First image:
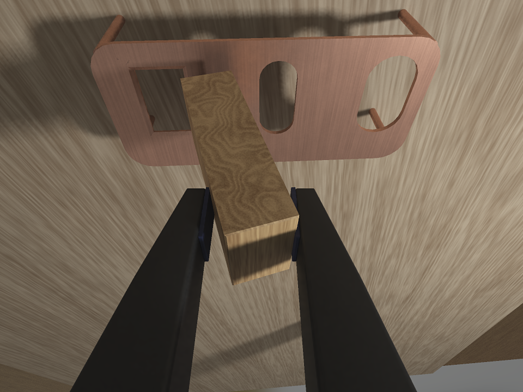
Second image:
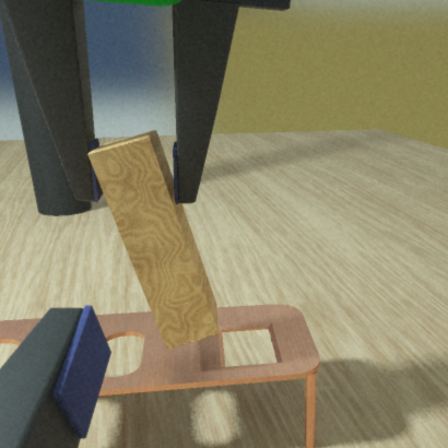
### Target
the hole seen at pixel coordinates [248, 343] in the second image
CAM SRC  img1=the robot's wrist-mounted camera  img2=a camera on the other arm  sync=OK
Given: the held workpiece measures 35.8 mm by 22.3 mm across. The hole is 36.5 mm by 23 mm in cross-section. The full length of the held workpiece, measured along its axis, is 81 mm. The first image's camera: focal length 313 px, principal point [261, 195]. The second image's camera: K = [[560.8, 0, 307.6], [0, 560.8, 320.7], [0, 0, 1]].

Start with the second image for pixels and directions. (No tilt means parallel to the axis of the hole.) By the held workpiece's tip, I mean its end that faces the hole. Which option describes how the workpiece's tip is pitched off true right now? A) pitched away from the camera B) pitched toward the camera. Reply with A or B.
B
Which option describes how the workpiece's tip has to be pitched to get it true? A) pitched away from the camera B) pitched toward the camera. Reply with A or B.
A
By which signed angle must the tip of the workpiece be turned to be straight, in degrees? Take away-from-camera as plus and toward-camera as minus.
+3°
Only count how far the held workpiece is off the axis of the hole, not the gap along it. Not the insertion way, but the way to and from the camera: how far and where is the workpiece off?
6.4 mm too close to the camera
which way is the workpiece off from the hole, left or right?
left
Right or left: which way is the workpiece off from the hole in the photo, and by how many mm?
Left, 24.0 mm
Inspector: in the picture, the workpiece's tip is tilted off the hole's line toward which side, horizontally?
Right
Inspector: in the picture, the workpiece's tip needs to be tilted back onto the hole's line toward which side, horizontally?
Left
